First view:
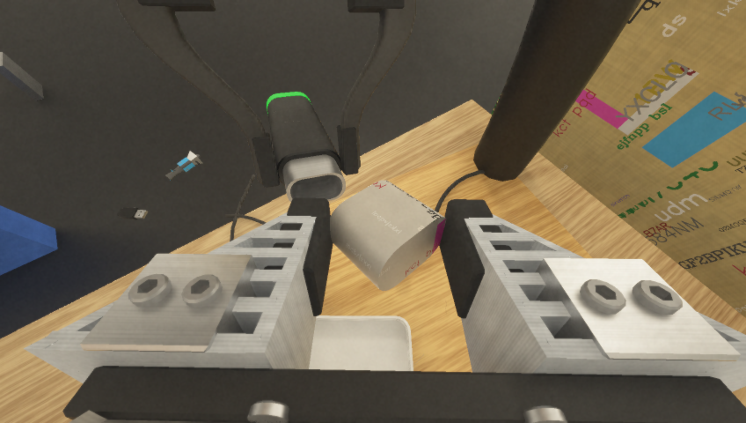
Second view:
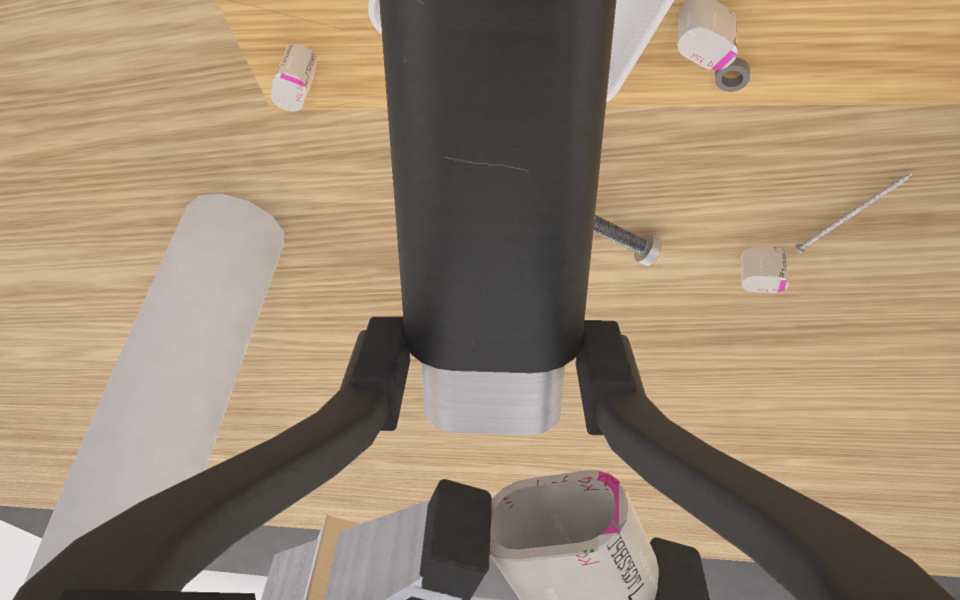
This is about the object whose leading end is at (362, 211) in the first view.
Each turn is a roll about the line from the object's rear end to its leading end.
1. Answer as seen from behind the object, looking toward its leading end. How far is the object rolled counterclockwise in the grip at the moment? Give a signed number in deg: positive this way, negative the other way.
3.8
